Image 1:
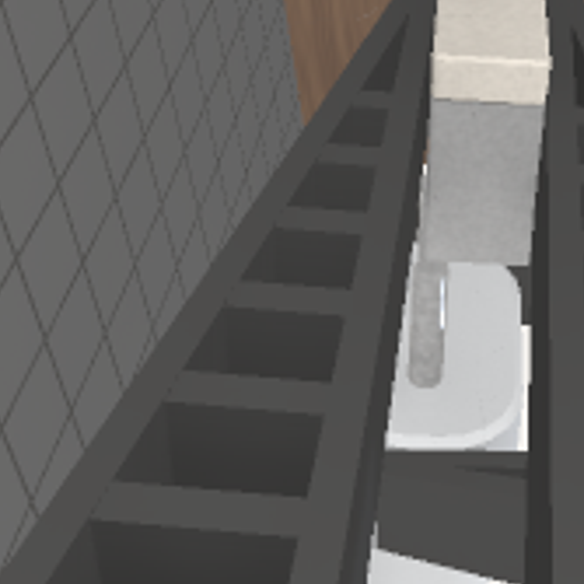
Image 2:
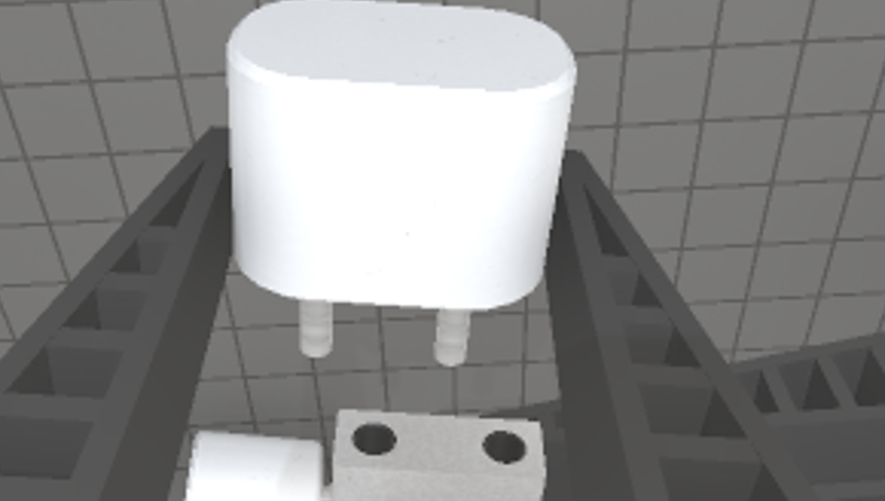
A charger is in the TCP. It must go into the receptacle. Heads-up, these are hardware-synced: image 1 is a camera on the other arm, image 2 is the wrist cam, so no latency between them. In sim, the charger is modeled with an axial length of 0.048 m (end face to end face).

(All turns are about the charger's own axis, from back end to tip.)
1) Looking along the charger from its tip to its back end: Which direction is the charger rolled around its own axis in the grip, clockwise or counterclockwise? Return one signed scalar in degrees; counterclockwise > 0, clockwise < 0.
0
